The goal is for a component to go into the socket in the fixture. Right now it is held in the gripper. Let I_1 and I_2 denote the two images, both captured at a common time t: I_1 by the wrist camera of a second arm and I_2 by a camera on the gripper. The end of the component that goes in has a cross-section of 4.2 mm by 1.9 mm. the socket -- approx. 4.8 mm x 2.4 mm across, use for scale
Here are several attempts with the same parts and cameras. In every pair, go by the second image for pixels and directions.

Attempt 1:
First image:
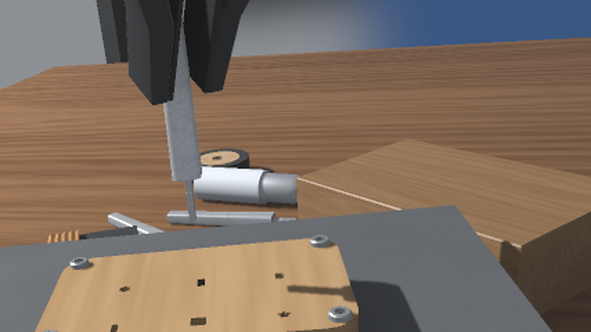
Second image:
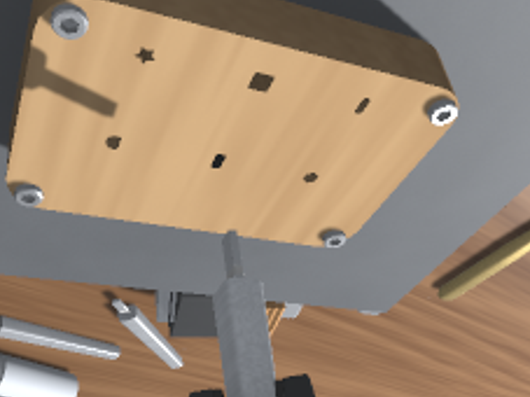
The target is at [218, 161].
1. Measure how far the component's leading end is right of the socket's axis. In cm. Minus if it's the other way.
0.01
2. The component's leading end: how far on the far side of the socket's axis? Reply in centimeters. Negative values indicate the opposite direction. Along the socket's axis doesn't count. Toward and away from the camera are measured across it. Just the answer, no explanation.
-0.01

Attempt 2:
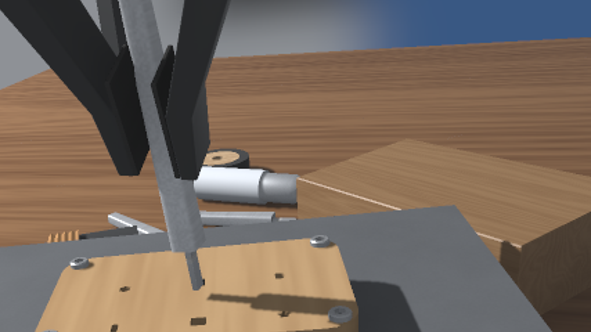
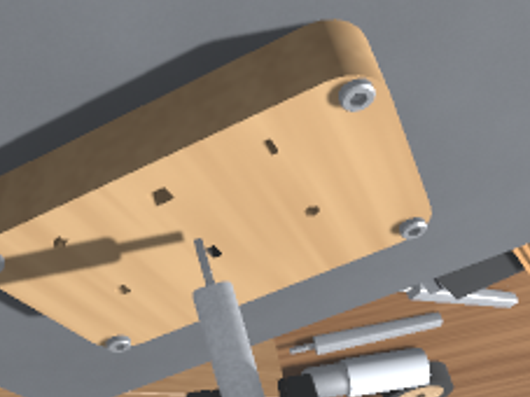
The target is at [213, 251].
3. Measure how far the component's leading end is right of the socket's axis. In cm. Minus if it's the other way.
-0.29
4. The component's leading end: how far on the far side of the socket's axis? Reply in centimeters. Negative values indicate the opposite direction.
-0.85

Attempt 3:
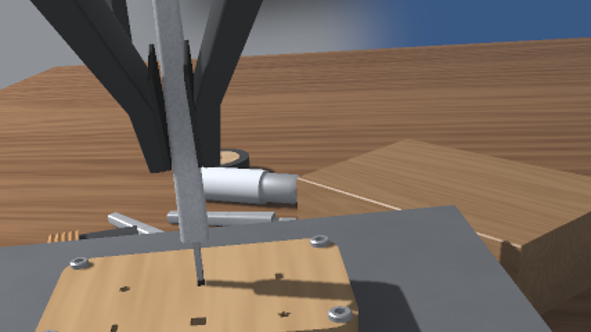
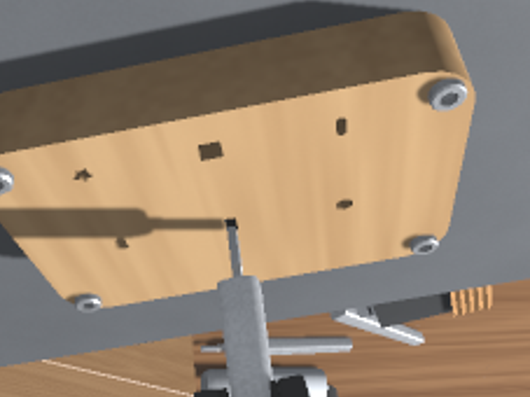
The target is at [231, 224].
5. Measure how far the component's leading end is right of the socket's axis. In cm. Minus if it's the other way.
0.00
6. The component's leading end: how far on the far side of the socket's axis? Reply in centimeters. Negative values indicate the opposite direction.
0.00

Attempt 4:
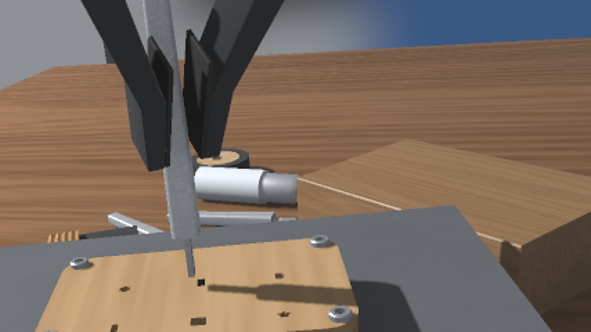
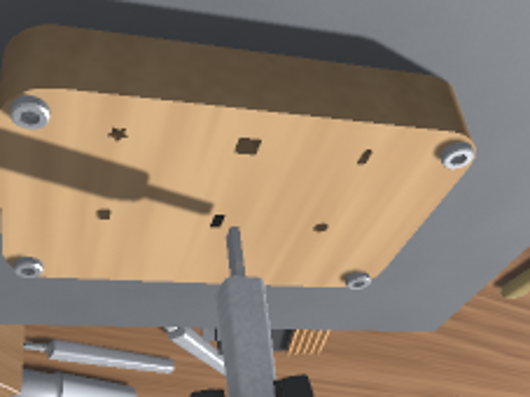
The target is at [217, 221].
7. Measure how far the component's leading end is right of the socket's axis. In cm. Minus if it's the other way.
0.29
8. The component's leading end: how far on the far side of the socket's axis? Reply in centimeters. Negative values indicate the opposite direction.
-0.15

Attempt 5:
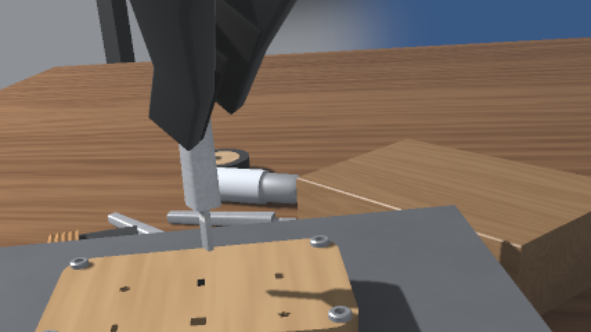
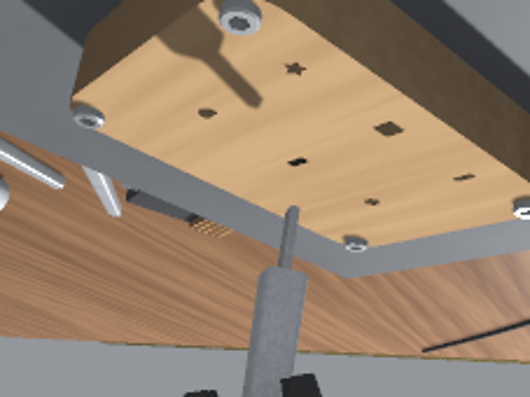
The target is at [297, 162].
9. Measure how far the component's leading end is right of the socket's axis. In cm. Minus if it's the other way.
0.04
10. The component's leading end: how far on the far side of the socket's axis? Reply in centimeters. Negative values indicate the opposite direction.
-0.65
